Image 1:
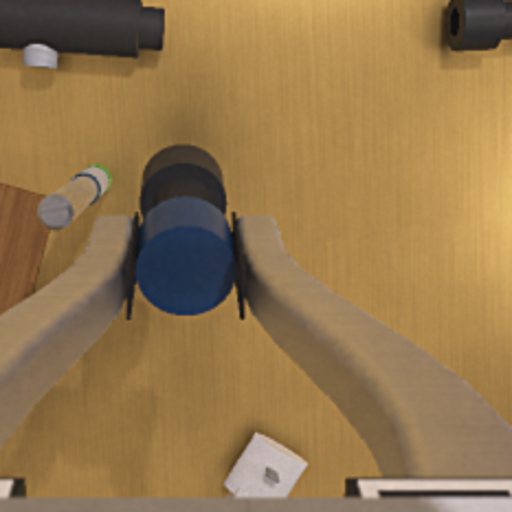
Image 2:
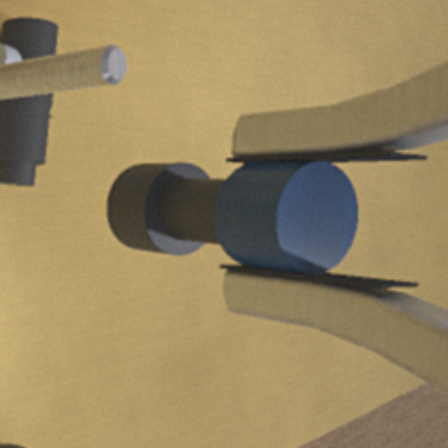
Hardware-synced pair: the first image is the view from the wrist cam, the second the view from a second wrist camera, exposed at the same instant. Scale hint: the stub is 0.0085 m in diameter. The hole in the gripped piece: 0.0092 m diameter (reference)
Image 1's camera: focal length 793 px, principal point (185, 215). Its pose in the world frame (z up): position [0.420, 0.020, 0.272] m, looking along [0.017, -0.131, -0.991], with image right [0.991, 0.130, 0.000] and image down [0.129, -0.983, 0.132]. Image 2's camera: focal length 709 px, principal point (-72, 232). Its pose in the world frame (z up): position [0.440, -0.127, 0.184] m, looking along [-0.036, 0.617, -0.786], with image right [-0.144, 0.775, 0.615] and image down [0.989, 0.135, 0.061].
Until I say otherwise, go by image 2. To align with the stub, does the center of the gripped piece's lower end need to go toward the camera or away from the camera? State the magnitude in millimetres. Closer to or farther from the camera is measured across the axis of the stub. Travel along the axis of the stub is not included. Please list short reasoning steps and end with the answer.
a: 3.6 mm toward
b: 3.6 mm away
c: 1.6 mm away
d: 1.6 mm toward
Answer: Leading end at (141, 206), stub at (117, 64)
Gap along the axis ≈ 2.7 mm
Pushed straight on, it lands at (131, 206)
Its miss has a component of 10.4 px away from the camera
Scale that way ≈ 2.87 px/mm
Offset = 10.4 / 2.87 = 3.6 mm
Final answer: a
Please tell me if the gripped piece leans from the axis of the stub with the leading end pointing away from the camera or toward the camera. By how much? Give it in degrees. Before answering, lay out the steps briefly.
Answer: If it were straight, the gripped piece would be seen about 55° from end-on
It's seen about 39° from end-on
Its tail end leans 55 - 39 = 16° toward the camera, so its leading end points away from the camera
Final answer: away, 16°
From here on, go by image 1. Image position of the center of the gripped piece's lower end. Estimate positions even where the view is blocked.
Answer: (182, 182)
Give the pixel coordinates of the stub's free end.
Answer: (54, 213)
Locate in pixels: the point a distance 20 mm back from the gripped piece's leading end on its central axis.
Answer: (183, 218)
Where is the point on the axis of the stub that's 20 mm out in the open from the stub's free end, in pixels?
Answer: (38, 225)
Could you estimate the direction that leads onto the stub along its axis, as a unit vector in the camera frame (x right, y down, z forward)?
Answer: [0.00, -0.13, 0.99]
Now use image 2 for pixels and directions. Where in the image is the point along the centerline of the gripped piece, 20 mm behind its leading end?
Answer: (209, 211)
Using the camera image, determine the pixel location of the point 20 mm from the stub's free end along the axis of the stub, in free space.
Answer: (204, 50)
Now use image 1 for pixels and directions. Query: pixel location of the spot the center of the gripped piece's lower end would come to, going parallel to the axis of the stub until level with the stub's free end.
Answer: (182, 181)
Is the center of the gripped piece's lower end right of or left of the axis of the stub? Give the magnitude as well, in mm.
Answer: right, 29.9 mm
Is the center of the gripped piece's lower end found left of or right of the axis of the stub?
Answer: right
